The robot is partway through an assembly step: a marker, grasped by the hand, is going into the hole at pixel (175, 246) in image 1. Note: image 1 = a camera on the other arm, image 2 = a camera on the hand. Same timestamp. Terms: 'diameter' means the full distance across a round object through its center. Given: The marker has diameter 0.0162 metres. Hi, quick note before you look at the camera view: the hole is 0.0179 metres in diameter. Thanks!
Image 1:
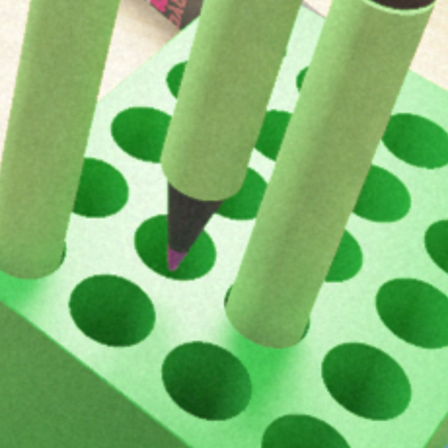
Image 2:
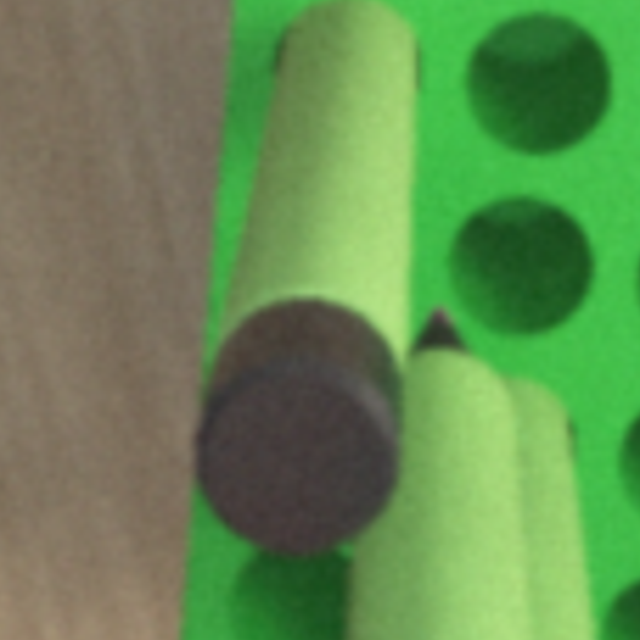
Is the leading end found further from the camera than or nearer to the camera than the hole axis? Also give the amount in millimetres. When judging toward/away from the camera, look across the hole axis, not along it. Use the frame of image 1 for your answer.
nearer, 10.5 mm

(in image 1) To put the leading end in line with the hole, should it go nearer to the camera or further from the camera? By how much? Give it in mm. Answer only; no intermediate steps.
further, 10.5 mm

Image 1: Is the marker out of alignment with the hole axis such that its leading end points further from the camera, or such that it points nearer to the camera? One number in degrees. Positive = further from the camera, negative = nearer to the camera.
0
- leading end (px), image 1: (172, 267)
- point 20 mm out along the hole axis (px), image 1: (194, 183)
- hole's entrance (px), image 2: (520, 266)
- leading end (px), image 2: (438, 312)
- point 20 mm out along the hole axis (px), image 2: (526, 333)
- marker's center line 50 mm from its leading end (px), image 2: (438, 515)
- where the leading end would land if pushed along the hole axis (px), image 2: (438, 294)
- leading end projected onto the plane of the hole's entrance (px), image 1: (166, 284)

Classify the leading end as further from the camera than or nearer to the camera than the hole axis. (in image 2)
further
